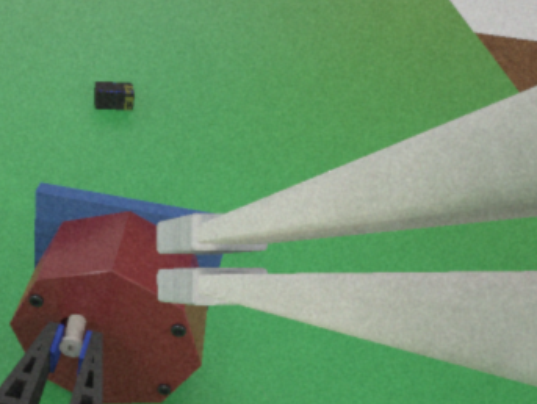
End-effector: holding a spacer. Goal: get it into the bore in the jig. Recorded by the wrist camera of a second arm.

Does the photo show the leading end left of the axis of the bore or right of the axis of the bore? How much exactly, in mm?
2 mm right

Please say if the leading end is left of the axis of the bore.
No

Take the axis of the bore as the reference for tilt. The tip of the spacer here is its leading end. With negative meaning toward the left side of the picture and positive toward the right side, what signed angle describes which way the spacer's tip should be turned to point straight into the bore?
+5°

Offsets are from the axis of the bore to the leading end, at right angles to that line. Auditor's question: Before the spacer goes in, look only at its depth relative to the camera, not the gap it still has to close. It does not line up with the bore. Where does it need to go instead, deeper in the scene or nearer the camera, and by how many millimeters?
Deeper in the scene, 4 mm

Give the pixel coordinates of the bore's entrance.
[70, 324]

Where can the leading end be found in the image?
[77, 320]

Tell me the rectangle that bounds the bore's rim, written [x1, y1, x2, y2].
[61, 317, 79, 330]

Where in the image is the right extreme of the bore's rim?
[79, 327]

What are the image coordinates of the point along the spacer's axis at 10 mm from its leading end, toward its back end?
[73, 337]

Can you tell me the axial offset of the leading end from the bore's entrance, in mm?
1

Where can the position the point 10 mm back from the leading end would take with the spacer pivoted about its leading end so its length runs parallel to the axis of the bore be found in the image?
[71, 336]

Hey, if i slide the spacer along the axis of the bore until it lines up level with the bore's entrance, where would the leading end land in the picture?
[77, 319]
